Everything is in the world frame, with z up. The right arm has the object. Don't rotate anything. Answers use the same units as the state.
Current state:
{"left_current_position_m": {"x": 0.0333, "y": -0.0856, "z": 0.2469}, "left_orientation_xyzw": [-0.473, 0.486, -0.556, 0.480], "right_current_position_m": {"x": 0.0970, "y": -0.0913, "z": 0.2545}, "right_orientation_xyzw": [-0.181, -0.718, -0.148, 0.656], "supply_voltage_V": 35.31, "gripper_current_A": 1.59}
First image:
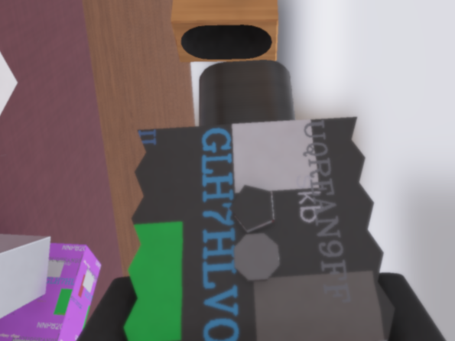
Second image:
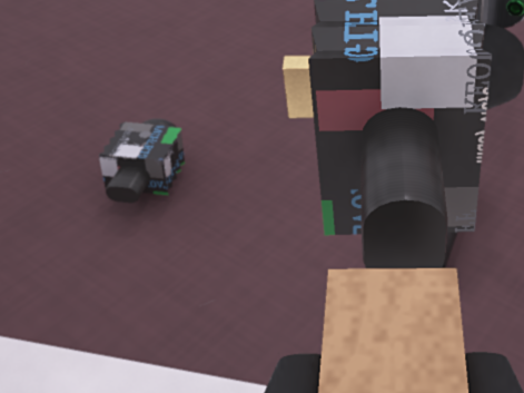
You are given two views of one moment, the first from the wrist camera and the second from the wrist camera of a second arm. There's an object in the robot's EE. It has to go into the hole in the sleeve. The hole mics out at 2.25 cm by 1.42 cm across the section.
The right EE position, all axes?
{"x": 0.0970, "y": -0.0913, "z": 0.2545}
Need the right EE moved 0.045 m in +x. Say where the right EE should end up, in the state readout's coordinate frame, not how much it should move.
{"x": 0.1420, "y": -0.0913, "z": 0.2545}
